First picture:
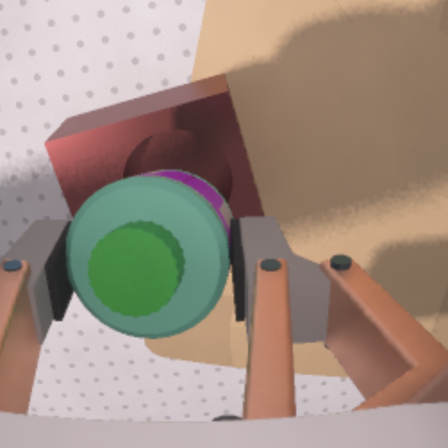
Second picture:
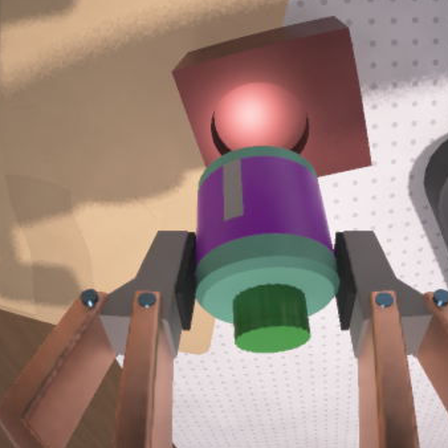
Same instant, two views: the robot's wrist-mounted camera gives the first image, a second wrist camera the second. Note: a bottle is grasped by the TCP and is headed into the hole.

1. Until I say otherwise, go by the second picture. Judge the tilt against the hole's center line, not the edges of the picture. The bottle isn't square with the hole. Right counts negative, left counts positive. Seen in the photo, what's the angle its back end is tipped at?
-5°
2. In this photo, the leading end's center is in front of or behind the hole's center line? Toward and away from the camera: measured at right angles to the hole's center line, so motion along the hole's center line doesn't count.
Behind
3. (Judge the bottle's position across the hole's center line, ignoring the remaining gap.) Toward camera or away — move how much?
1.1 mm toward the camera.
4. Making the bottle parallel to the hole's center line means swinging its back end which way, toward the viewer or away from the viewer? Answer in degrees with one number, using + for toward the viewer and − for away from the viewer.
+17
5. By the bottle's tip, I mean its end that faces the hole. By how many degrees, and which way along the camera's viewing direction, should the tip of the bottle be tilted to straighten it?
17° away from the camera
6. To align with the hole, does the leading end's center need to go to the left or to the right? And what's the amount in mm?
Right, 0.1 mm
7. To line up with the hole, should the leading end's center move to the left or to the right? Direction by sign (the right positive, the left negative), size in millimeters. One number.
+0.1
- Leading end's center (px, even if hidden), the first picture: (170, 233)
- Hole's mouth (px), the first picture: (177, 182)
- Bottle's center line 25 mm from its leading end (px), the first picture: (156, 248)
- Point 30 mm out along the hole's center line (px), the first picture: (173, 214)
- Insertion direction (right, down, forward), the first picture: [-0.01, -0.21, 0.98]
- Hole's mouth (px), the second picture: (260, 129)
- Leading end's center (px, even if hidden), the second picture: (257, 186)
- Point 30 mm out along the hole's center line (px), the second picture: (259, 160)
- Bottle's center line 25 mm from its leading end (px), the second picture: (263, 247)
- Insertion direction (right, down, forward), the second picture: [0.00, -0.54, 0.84]
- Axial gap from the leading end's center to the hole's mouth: 47.2 mm
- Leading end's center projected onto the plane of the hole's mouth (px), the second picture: (259, 132)
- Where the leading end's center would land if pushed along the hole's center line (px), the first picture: (177, 180)
